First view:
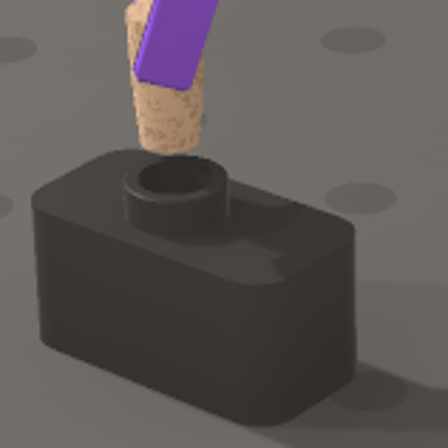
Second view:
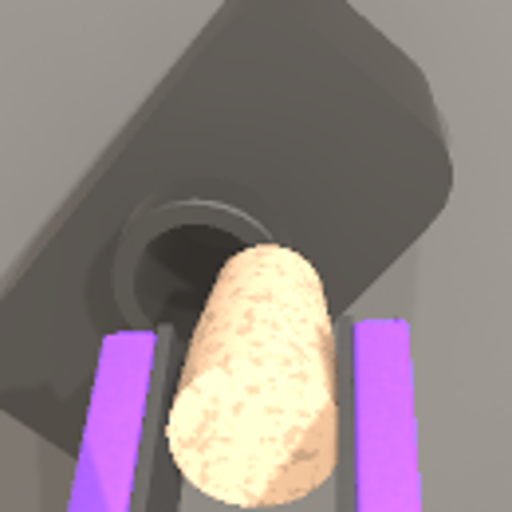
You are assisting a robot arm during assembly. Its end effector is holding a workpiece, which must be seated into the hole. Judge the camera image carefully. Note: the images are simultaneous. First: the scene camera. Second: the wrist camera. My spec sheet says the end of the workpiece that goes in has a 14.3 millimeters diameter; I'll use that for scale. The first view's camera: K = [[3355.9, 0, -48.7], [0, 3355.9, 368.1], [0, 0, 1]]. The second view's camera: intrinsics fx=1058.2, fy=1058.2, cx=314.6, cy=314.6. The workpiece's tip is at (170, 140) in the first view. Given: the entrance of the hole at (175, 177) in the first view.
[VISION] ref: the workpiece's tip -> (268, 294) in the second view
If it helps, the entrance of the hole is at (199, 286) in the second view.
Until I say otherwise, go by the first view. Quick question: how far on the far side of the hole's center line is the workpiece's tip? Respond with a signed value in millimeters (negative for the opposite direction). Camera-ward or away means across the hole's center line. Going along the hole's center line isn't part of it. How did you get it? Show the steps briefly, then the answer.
The first view: tip at (170, 140), hole at (175, 177)
The second view: tip at (268, 294), hole at (199, 286)
Let g be the gap along the axis, d the offset away from the first view's camera, and s the offset to the right in the first view
s ≈ -0.7 mm
In the first view it looks 7.3 mm out along the axis: 0.9 g + 0.45 d = 7.3
In the second view it looks 7.5 mm across the axis (right is positive): 0.95 d + 0.31 s = 7.5
Solving: g = 4.0 mm, d = 8.1 mm
So: 8.1
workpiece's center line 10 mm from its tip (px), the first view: (168, 94)
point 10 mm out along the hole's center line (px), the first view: (173, 131)
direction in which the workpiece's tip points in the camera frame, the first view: [0.07, 0.88, 0.48]
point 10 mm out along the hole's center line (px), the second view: (188, 327)
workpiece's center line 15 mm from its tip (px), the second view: (262, 363)
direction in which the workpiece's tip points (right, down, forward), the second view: [0.00, -0.46, 0.89]
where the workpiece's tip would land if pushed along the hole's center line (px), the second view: (270, 279)
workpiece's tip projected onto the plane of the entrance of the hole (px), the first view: (171, 159)
